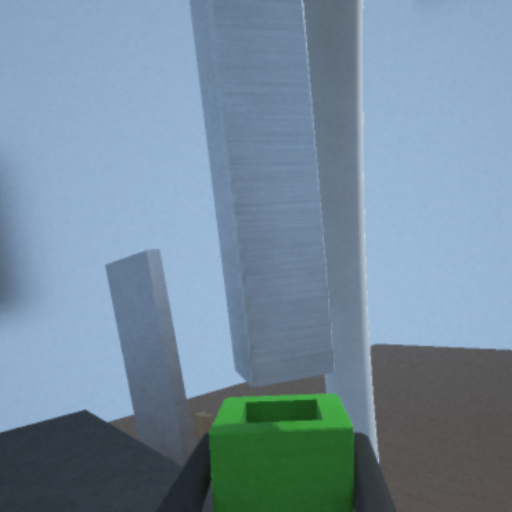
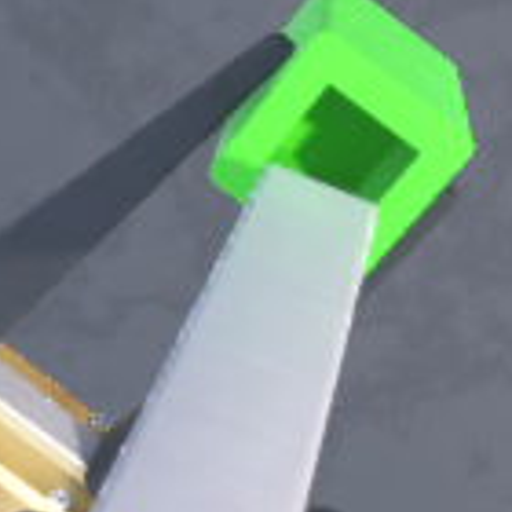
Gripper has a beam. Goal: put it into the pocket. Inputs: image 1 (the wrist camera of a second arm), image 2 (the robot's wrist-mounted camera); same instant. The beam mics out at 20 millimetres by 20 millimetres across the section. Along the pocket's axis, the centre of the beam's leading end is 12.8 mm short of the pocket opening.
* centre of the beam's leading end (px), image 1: (282, 370)
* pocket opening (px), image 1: (281, 410)
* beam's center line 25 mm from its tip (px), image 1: (271, 266)
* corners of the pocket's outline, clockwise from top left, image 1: (245, 402), (316, 399), (322, 419), (239, 423)
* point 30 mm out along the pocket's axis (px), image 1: (278, 297)
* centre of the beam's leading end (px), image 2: (302, 235)
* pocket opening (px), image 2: (339, 161)
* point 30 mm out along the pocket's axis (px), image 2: (334, 227)
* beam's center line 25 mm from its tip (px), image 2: (278, 299)
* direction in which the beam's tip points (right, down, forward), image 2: [0.19, -0.40, 0.90]
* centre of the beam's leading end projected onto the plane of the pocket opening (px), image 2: (306, 207)
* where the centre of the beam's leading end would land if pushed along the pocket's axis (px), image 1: (284, 421)
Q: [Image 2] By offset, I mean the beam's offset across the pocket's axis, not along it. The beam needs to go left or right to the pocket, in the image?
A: Right
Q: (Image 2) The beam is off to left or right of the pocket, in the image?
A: Left
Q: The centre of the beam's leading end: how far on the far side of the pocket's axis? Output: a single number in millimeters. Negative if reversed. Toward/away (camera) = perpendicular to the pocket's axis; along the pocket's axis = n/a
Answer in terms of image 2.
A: 9.1
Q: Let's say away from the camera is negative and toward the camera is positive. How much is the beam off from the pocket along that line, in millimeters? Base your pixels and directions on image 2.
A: -9.1 mm
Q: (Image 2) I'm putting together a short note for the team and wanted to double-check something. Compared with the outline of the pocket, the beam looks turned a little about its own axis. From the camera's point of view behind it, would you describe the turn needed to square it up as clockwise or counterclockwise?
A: Clockwise
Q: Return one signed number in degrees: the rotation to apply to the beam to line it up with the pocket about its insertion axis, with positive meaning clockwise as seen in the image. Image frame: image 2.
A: 17
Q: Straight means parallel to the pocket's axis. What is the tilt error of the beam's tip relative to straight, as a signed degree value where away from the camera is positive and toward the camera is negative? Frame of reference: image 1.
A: +3°
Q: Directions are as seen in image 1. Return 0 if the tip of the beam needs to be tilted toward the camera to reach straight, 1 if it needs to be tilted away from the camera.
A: 0
